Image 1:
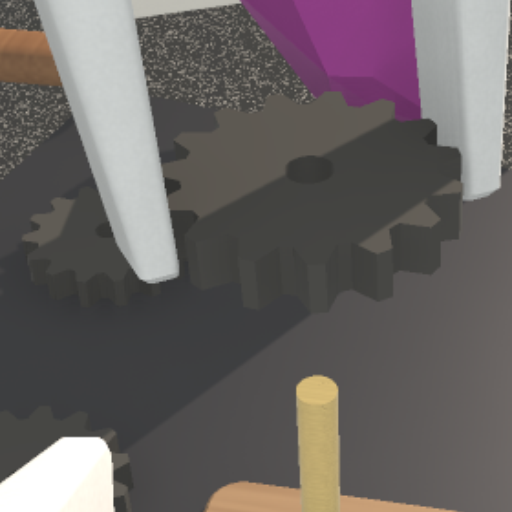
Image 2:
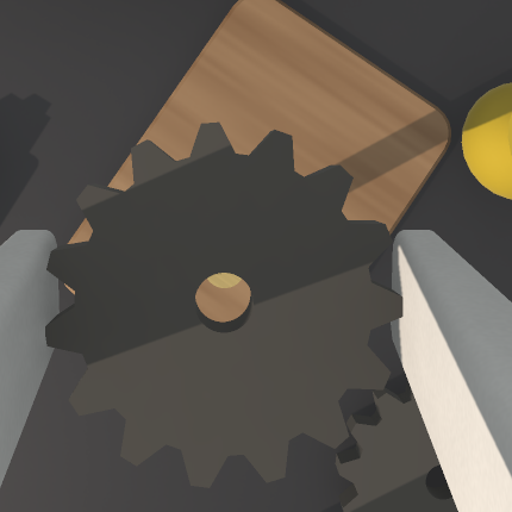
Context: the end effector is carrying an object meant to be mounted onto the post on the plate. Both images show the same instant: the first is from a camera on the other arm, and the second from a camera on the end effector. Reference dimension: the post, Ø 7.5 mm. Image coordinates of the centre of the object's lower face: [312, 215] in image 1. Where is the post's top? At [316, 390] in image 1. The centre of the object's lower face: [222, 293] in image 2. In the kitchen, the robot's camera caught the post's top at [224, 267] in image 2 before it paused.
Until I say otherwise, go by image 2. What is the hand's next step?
It's lined up and straight, so guide it straight on.
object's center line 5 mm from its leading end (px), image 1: [310, 189]
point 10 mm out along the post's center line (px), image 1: [315, 348]
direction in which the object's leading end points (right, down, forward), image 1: [0.01, 0.79, 0.61]
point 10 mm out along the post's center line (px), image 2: [224, 273]
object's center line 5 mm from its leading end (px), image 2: [223, 298]
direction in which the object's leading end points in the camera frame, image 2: [-0.02, 0.08, 1.00]
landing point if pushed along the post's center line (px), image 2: [223, 267]
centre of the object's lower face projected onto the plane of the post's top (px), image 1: [317, 389]
